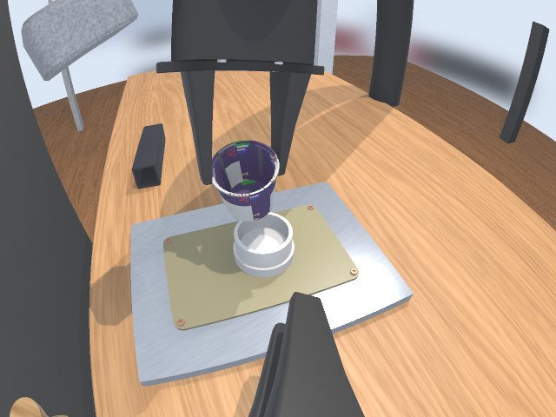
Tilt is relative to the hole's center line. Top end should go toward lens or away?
away

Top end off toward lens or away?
toward

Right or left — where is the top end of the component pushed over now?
It is pushed over to the left.

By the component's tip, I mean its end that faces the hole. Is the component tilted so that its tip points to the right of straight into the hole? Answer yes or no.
yes

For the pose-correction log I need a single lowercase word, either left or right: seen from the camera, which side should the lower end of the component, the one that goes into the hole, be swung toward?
left

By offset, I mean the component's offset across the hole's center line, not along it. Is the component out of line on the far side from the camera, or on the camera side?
On the far side from the camera, 9.1 mm.

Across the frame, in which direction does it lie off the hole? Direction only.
left
